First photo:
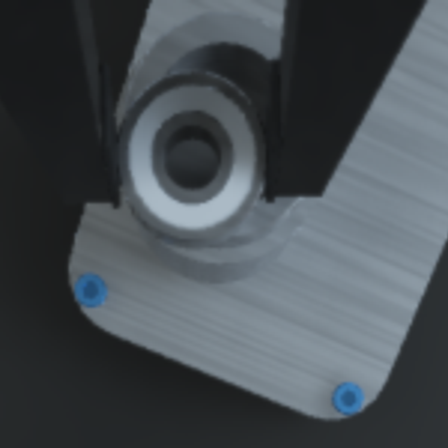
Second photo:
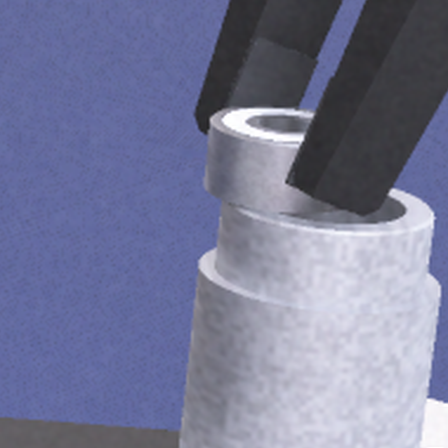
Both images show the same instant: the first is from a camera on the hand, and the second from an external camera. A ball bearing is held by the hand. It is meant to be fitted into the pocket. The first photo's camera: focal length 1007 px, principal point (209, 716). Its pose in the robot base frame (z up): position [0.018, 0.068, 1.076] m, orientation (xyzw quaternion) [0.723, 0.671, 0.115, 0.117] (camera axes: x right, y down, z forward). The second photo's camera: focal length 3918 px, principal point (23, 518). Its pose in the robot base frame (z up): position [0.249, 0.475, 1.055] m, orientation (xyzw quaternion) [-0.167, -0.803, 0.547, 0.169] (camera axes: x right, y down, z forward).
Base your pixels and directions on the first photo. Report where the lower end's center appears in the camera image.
(192, 170)

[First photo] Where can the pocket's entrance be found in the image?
(223, 128)

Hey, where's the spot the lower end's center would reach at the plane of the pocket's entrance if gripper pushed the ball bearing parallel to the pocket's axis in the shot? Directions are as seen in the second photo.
(279, 193)

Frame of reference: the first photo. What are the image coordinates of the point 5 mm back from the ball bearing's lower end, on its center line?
(192, 163)

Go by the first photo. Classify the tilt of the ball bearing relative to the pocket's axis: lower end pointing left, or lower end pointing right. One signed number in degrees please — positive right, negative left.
0

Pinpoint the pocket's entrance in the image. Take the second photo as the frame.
(328, 201)

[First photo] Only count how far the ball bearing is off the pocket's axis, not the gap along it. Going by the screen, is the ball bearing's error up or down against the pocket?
The error is down on the screen.

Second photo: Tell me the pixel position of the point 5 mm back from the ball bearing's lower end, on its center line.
(283, 153)

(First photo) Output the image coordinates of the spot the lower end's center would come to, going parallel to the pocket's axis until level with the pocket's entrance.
(192, 170)

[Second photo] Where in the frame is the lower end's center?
(279, 191)
